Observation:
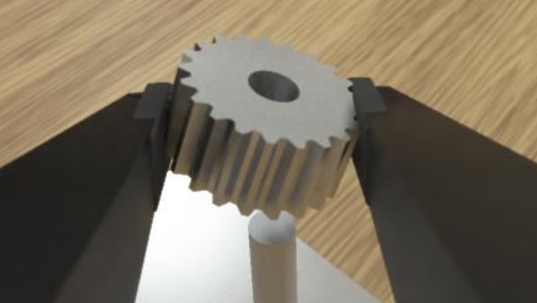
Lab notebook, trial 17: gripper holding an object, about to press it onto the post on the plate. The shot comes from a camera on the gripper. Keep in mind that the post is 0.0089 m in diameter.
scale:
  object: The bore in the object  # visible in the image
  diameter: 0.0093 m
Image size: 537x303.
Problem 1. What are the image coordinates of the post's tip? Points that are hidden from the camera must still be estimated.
(271, 226)
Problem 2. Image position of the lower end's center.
(250, 154)
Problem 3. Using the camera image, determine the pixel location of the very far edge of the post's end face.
(270, 208)
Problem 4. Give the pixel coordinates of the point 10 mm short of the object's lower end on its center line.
(266, 108)
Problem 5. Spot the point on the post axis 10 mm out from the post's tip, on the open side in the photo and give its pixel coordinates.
(270, 187)
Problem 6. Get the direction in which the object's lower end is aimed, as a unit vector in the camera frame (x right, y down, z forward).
[-0.29, 0.85, 0.44]
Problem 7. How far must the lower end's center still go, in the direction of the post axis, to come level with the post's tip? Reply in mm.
16.5 mm
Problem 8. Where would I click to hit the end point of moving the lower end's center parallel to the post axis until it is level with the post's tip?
(254, 218)
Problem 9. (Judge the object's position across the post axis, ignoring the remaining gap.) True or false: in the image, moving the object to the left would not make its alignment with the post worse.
False
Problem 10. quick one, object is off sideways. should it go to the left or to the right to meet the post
to the right
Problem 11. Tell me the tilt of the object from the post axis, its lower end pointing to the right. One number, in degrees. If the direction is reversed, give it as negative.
-18.3
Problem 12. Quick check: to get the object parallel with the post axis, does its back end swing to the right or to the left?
Left
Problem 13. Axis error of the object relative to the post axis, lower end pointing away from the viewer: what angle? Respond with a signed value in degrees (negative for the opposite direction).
-5.6
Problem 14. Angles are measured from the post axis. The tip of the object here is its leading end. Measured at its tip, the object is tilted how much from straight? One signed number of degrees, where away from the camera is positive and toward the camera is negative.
-5.6°
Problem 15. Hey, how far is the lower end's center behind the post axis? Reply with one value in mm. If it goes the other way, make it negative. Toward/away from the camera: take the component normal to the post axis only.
+2.2
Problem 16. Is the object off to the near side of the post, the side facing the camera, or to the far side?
far
